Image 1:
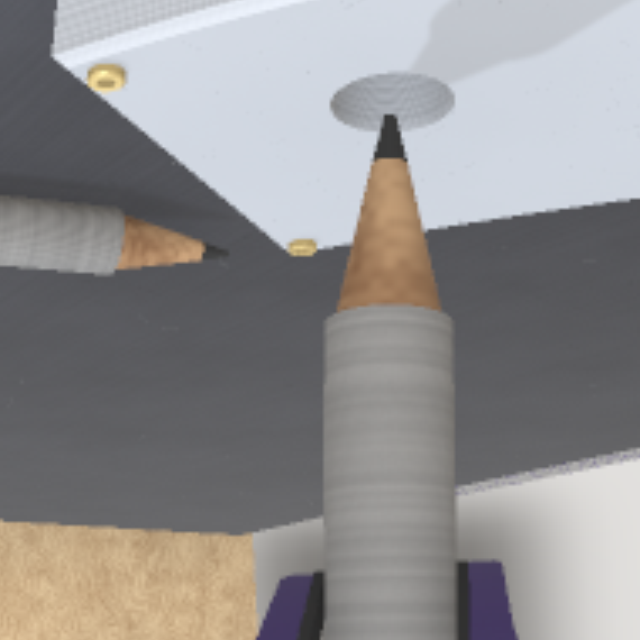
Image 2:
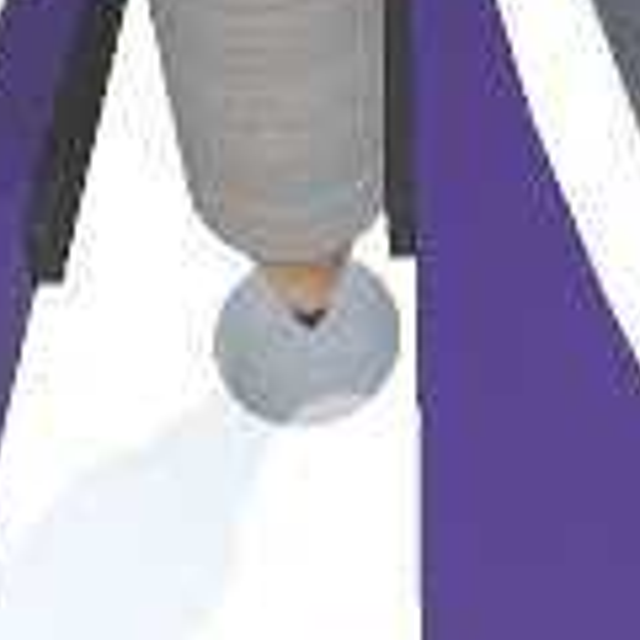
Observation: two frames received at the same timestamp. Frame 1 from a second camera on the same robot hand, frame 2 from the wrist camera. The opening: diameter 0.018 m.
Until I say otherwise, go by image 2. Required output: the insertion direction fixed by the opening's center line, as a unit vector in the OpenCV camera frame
[0.03, 0.55, 0.83]
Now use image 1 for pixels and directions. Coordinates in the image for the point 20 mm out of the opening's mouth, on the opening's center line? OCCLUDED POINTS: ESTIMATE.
(398, 228)
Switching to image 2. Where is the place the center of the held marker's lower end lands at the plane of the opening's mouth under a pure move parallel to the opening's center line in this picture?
(312, 327)
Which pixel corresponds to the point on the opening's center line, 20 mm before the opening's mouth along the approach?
(283, 250)
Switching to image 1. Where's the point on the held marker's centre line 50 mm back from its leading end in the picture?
(389, 453)
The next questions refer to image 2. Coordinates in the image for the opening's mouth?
(307, 336)
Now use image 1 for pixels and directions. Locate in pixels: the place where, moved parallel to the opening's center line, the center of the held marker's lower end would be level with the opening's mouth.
(389, 107)
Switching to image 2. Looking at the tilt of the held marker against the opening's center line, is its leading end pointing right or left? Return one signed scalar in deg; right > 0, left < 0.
-3
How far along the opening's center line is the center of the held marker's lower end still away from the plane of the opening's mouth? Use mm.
1.6 mm
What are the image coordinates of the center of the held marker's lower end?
(310, 320)
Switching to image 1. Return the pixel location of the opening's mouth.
(392, 103)
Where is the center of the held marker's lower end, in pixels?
(390, 116)
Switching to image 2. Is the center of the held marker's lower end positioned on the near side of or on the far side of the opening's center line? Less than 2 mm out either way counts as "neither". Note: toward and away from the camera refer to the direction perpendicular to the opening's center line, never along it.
neither
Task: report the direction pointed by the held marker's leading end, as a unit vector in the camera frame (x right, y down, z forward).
[-0.02, 0.57, 0.82]
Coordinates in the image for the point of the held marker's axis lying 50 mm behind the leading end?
(277, 54)
